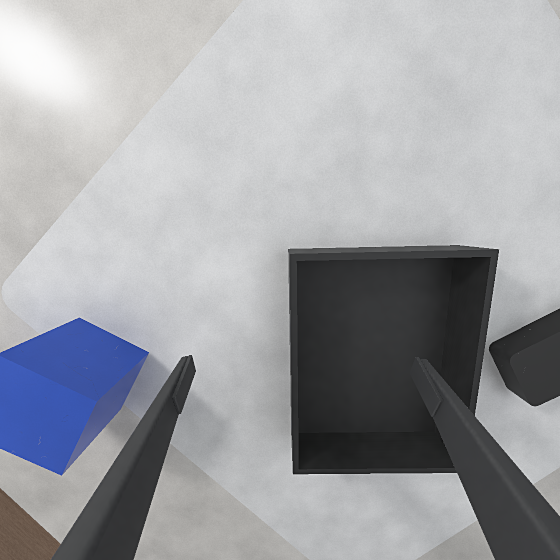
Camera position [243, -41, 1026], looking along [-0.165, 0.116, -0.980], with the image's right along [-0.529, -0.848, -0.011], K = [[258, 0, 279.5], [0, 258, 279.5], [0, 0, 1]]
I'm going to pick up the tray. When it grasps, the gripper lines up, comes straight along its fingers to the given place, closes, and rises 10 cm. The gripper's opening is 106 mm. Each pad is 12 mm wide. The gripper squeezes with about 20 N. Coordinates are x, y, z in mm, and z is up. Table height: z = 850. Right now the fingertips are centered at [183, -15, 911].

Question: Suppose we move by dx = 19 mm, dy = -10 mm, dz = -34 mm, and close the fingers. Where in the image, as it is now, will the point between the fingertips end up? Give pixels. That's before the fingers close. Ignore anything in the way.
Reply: [296, 301]

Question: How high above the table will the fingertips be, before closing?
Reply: 27 mm

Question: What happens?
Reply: It's held firmly, and lifts cleanly.

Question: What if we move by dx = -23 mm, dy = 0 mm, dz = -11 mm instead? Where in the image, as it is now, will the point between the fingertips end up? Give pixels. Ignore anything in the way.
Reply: [322, 385]

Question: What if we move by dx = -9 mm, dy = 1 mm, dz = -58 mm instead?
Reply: [301, 331]

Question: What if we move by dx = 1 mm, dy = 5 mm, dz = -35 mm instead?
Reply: [291, 336]

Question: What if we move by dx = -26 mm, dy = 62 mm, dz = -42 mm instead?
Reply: [240, 404]

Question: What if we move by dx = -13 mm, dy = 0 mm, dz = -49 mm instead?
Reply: [306, 340]

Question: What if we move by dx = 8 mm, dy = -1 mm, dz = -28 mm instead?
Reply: [292, 327]

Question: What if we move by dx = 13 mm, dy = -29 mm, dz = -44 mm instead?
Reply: [326, 290]

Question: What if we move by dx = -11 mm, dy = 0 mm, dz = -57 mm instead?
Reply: [304, 334]
